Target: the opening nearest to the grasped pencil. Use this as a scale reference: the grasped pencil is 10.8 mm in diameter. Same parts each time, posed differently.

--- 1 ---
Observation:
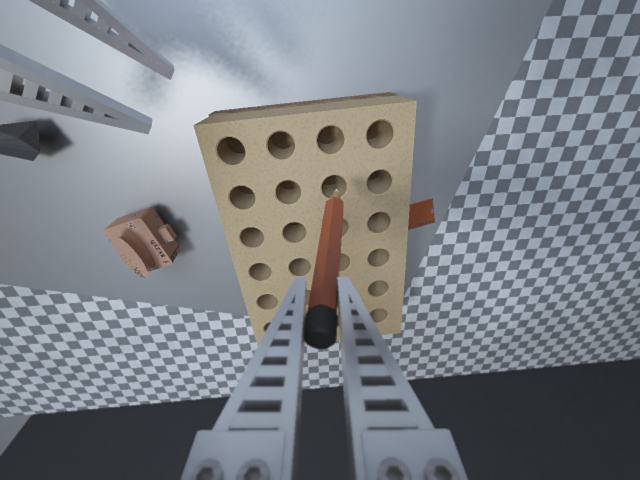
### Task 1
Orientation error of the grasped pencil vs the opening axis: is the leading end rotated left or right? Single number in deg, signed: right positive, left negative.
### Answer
11
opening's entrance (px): (334, 187)
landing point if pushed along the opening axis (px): (332, 177)

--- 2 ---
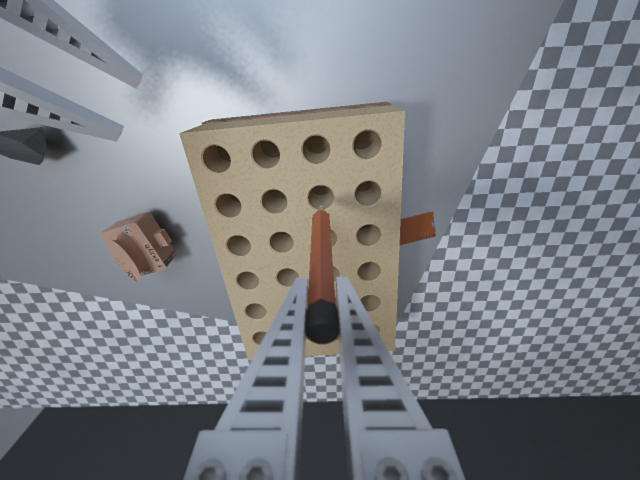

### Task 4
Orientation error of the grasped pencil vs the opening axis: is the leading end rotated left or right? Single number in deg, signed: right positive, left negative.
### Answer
0

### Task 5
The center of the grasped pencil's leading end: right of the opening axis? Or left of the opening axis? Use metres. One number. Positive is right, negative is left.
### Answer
0.0000
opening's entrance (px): (321, 198)
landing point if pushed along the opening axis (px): (321, 198)

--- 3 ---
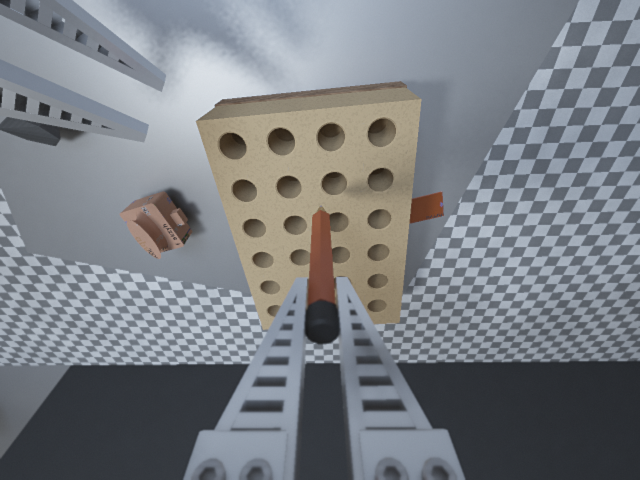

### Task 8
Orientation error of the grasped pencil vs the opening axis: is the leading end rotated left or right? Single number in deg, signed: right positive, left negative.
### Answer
-1

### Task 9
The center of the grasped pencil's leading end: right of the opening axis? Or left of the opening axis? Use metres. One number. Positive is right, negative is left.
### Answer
-0.0088
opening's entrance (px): (334, 184)
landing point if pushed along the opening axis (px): (321, 189)

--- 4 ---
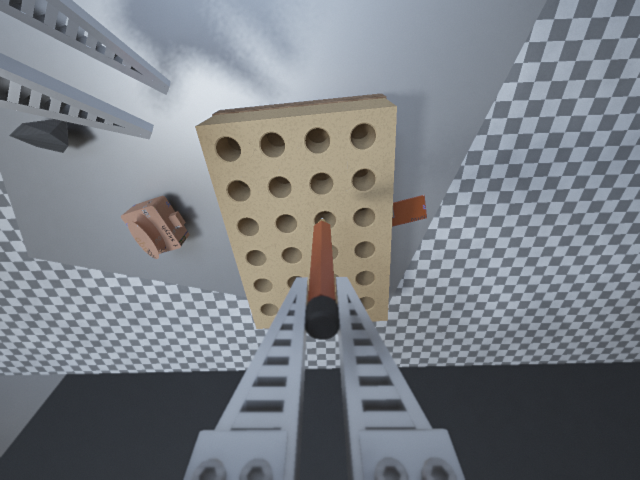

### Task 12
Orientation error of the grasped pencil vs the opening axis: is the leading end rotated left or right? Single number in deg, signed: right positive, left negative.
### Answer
0

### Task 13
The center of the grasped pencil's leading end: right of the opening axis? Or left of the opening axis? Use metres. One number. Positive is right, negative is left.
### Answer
0.0001
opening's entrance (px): (321, 184)
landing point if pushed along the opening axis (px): (322, 192)

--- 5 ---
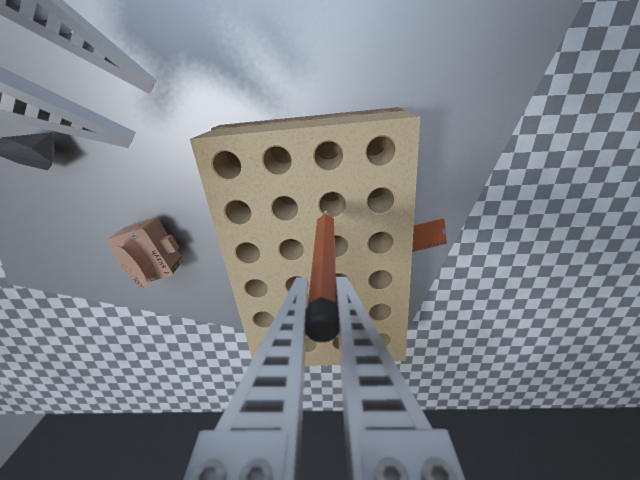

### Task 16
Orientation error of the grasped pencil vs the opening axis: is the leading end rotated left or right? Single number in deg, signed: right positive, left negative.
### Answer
1

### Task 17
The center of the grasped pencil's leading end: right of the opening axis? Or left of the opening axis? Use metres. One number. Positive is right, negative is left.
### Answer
-0.0042
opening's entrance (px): (332, 205)
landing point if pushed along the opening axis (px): (326, 206)

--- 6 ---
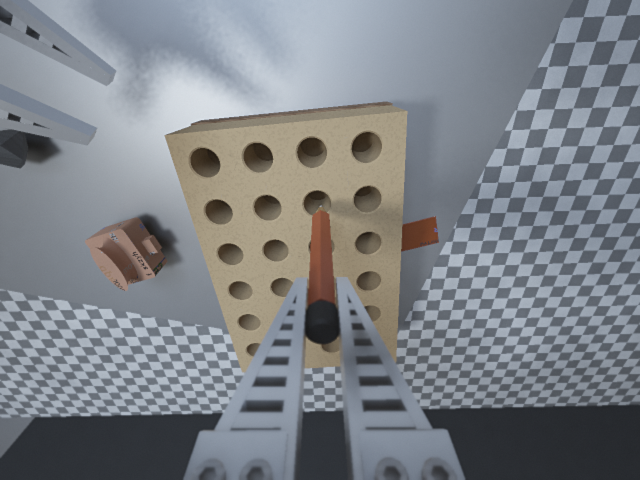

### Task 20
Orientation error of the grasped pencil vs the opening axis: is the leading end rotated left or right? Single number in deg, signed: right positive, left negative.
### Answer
0

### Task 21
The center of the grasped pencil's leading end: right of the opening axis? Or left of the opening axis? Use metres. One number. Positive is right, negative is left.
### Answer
0.0023
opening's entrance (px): (317, 204)
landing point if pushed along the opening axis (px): (321, 206)

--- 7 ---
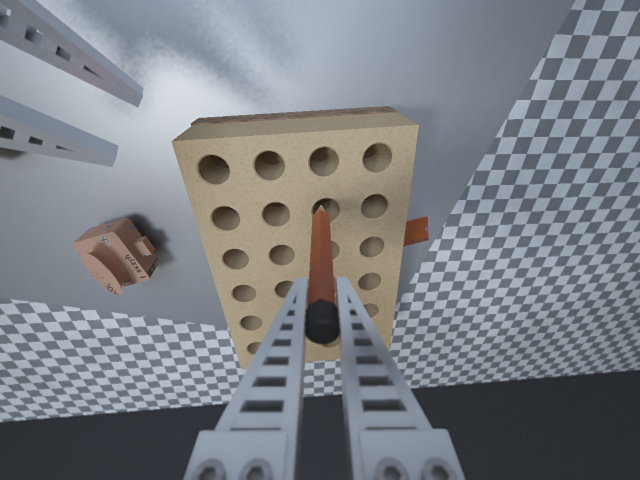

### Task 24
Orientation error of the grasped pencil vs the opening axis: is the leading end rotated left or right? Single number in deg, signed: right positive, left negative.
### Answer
4

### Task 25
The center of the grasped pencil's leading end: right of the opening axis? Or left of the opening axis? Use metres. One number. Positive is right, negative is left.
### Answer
-0.0023
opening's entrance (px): (326, 211)
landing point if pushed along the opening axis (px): (321, 205)

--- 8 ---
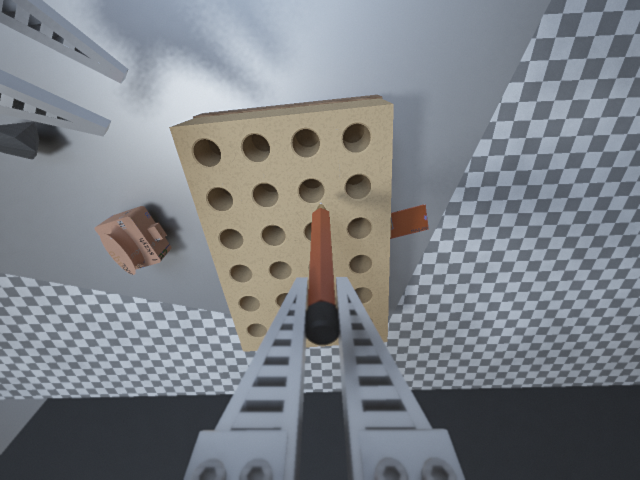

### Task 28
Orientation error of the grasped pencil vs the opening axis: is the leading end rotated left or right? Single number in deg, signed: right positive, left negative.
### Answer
0

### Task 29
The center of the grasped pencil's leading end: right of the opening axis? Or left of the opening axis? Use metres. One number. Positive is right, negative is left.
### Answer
0.0062
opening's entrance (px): (311, 191)
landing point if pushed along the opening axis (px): (320, 193)
